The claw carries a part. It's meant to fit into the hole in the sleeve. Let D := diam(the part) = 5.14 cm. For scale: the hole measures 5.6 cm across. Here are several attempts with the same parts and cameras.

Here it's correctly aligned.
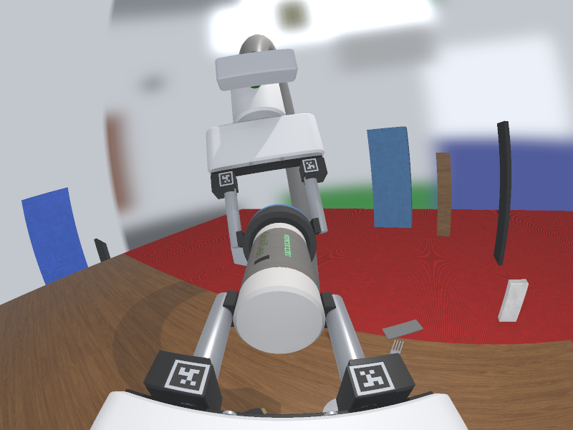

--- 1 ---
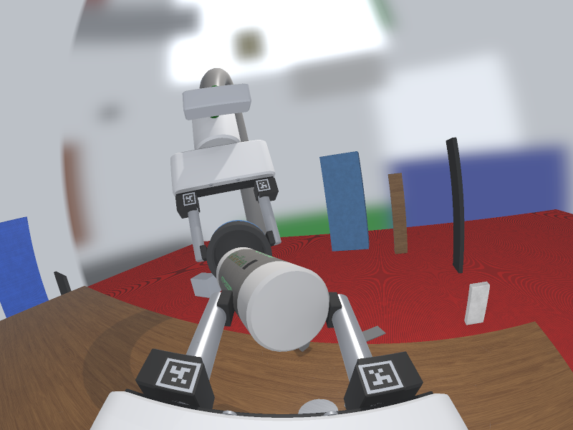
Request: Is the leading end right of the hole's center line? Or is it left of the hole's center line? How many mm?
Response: 1.4 mm right
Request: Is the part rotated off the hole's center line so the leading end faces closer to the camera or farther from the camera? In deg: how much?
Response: 8.7° farther
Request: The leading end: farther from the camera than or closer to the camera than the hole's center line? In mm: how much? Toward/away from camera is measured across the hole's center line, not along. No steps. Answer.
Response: 7.0 mm farther
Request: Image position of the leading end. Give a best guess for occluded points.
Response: [242, 273]
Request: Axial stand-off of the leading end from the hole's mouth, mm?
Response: Hard to tell at this size: about 8 to 35 mm. A closer look would help.

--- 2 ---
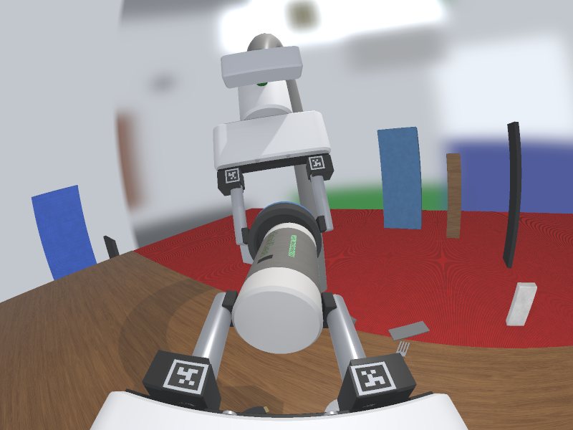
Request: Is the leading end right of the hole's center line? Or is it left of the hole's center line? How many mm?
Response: 4.7 mm right
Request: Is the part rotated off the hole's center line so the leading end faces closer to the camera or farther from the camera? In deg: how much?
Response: 0.2° closer
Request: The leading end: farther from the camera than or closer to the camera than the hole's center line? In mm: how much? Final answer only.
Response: 2.5 mm farther
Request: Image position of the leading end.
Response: [289, 247]
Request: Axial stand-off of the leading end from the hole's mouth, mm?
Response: Hard to tell at this size: about 0 to 6 mm. A closer look would help.

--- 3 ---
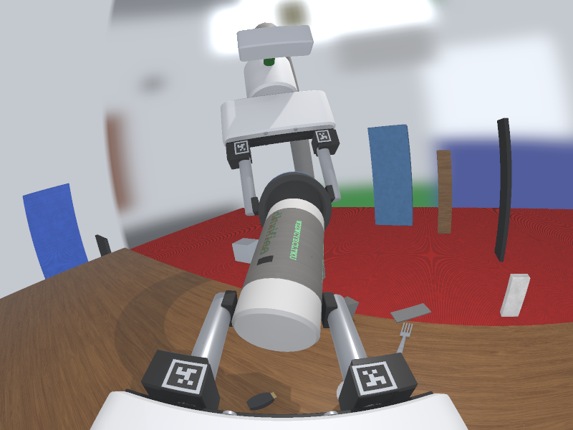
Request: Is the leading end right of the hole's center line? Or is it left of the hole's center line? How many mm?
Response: 2.1 mm left
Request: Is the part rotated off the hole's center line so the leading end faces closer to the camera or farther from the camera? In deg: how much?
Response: 16.8° closer
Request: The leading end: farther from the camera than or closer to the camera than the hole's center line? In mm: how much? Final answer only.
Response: 4.9 mm farther
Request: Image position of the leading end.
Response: [295, 222]
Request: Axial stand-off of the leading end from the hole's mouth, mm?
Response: Hard to tell from nearly end-on: about 0 to 23 mm. A side view would settle it.
